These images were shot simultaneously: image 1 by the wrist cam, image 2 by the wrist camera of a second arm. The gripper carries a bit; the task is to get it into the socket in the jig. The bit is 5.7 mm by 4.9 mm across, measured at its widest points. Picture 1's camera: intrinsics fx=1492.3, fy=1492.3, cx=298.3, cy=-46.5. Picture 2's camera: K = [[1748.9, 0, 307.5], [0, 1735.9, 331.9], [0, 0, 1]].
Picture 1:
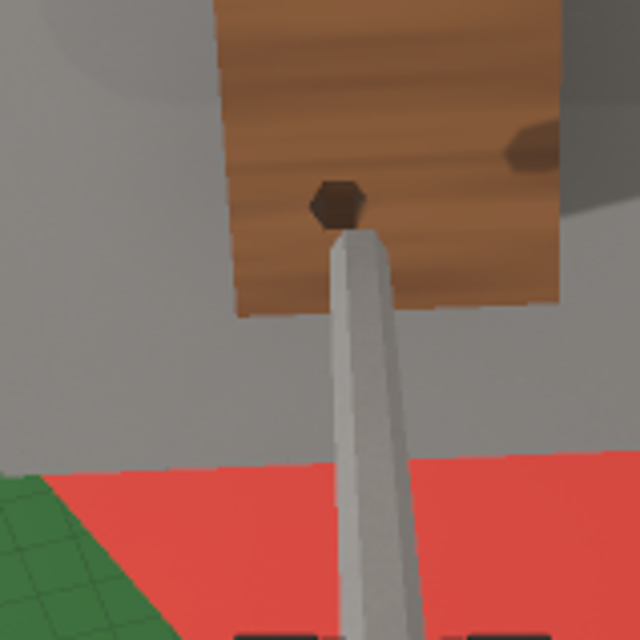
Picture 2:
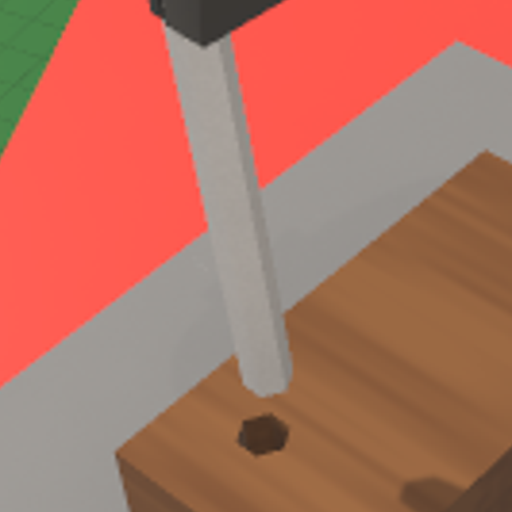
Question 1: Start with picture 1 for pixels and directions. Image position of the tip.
[358, 250]

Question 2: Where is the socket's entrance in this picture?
[339, 205]

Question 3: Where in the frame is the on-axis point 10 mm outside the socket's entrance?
[342, 255]

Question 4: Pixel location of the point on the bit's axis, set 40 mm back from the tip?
[378, 555]

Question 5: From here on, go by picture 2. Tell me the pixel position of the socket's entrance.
[263, 434]

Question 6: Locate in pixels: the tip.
[268, 379]

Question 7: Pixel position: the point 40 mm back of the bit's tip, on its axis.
[213, 109]

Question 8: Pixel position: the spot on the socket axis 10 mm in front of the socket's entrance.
[254, 377]

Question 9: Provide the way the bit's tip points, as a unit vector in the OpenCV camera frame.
[0.11, 0.65, 0.75]

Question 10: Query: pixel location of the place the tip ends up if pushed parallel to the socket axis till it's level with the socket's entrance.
[277, 438]

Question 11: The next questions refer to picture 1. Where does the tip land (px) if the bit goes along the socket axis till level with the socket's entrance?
[354, 199]

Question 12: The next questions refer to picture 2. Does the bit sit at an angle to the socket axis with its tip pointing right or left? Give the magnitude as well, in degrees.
Right, 2°

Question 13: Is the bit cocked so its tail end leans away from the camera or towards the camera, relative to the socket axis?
Towards

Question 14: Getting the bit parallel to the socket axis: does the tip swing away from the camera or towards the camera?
Towards

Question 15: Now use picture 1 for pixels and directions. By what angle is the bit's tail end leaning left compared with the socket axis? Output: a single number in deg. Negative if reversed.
0
